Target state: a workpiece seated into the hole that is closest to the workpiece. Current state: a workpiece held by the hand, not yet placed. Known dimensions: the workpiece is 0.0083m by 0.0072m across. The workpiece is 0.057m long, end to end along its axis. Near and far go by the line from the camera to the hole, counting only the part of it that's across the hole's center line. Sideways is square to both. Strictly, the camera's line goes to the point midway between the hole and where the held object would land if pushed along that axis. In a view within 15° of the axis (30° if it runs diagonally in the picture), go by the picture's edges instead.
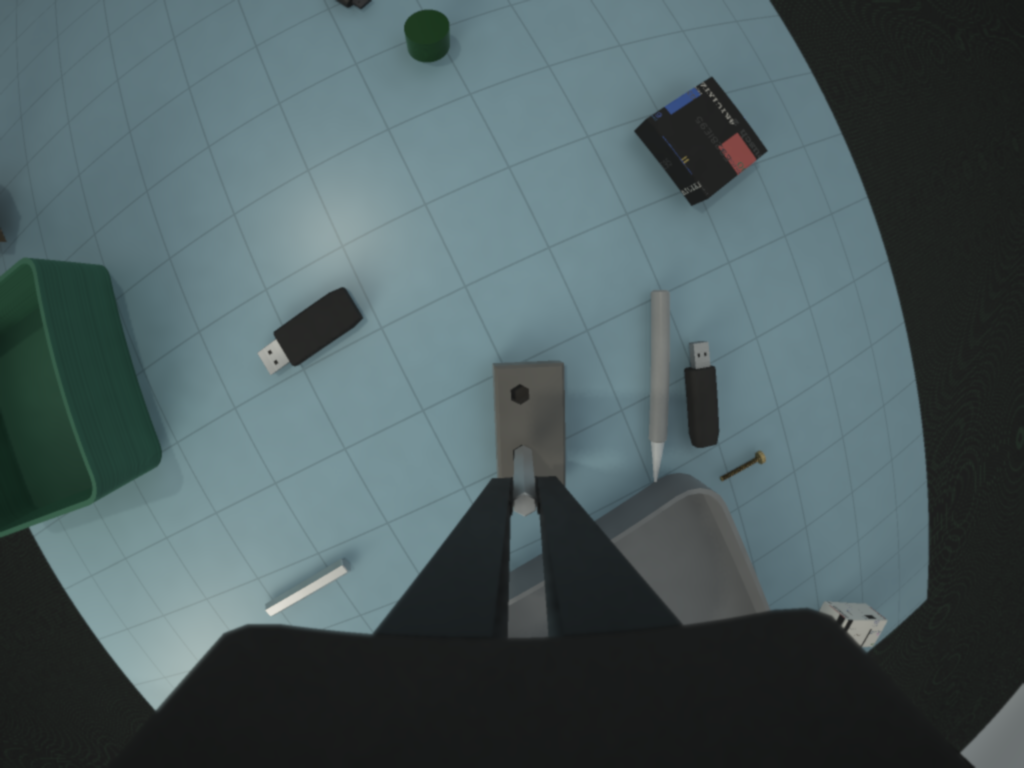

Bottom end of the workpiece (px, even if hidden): (523, 454)
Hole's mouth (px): (521, 454)
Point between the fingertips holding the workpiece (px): (524, 482)
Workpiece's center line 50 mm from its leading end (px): (524, 497)
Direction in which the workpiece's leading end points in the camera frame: [0.04, -0.14, 0.99]
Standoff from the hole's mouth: 5.0 mm
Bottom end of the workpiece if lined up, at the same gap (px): (523, 458)
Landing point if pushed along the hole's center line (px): (521, 451)
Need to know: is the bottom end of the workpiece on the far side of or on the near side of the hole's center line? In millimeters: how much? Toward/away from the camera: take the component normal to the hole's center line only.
Near side, 1.5 mm
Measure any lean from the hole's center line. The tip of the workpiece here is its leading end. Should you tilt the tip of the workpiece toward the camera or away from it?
toward
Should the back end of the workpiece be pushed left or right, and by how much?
Right, 6°
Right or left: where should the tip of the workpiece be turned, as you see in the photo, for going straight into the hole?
left
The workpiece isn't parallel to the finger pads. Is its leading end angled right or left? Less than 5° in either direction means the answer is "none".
none
